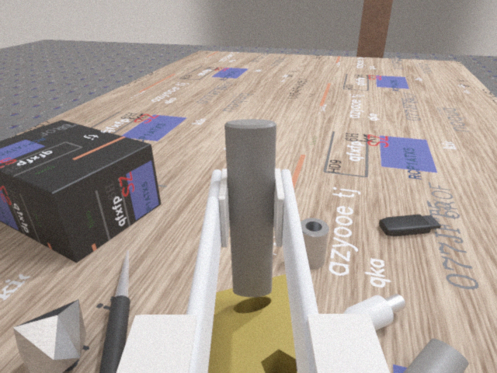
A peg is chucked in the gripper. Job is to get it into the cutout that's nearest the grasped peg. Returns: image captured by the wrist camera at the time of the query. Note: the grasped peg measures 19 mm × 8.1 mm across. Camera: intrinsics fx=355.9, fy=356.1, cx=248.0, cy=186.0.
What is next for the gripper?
Twist the peg 19° counterclockwise, as seen from its back end. Then push it straight in.

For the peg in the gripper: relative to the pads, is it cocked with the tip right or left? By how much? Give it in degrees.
0°

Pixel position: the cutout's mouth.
(252, 304)

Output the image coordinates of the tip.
(252, 292)

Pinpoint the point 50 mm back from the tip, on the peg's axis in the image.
(251, 206)

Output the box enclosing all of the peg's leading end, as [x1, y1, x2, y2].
[235, 287, 269, 297]

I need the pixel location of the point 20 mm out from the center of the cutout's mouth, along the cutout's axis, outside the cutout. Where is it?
(252, 274)

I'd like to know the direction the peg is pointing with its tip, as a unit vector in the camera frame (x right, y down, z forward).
[0.01, 0.86, 0.51]

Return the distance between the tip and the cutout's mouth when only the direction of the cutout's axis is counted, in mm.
8 mm

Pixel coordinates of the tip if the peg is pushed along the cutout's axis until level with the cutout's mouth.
(252, 304)

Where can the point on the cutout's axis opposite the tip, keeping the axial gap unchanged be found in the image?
(252, 292)

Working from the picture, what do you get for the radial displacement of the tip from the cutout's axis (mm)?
0 mm
